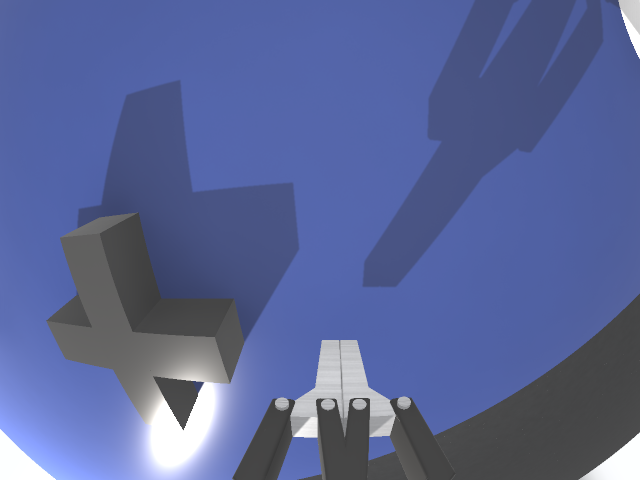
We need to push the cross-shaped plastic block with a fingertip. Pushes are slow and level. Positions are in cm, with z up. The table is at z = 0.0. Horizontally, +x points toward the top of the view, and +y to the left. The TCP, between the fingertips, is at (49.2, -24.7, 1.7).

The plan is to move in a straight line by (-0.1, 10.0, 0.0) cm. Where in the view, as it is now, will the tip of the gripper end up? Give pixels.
(139, 337)

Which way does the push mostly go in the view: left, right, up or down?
left

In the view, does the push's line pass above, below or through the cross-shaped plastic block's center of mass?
Through it

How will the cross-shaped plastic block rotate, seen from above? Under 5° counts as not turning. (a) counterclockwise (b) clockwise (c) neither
c

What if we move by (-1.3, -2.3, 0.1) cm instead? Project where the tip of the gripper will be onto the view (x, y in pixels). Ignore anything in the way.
(387, 371)

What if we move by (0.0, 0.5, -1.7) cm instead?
(328, 328)

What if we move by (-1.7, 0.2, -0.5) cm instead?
(333, 370)

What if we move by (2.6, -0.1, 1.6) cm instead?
(346, 325)
